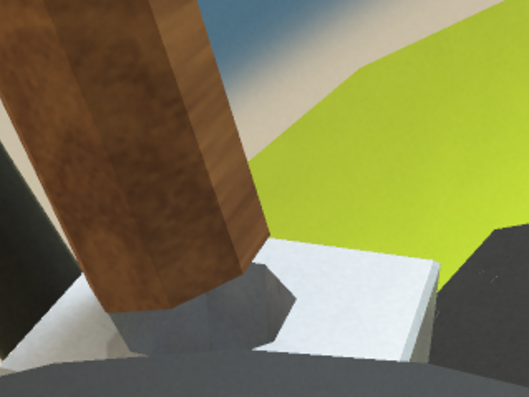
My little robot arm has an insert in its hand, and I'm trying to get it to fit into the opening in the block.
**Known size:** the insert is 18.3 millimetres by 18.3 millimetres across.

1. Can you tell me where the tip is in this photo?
(178,261)
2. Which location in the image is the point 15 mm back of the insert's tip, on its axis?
(122,120)
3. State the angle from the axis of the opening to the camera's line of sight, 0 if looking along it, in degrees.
55
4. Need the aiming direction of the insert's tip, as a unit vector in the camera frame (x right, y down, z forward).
[0.30, 0.78, 0.55]
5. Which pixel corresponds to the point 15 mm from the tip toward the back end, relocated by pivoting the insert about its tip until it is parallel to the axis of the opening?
(160,119)
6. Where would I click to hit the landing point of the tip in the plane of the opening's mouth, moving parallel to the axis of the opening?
(183,300)
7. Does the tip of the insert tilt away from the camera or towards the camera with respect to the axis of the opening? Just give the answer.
Towards
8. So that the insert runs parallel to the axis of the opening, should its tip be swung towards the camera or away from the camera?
Away
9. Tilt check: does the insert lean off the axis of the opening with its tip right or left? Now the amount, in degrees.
13° right
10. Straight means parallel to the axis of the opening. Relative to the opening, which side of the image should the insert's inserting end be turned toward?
Left
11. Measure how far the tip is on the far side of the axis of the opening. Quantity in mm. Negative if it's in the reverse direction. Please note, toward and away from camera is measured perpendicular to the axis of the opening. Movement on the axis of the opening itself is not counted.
+1.4
